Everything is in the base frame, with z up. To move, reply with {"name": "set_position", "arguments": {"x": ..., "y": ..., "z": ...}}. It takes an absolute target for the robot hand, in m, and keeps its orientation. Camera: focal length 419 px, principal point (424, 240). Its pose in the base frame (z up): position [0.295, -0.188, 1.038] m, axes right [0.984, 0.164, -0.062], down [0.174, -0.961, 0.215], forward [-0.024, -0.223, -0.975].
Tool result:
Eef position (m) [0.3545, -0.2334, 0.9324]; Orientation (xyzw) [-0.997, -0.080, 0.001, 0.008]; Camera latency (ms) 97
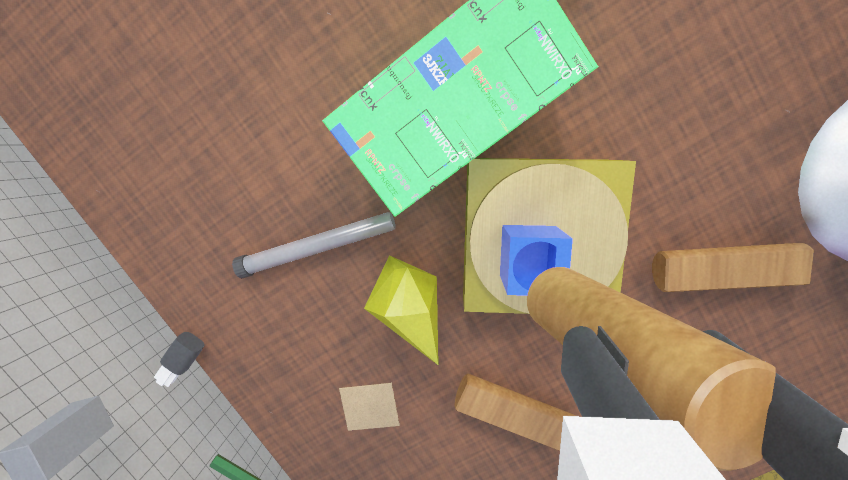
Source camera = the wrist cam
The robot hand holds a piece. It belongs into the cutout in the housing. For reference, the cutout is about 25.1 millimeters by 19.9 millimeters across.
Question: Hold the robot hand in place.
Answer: {"name": "set_position", "arguments": {"x": 0.3545, "y": -0.2334, "z": 0.9324}}
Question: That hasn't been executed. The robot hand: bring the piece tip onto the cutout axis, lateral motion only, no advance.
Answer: {"name": "set_position", "arguments": {"x": 0.3568, "y": -0.2332, "z": 0.9324}}
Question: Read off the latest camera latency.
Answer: 97 ms
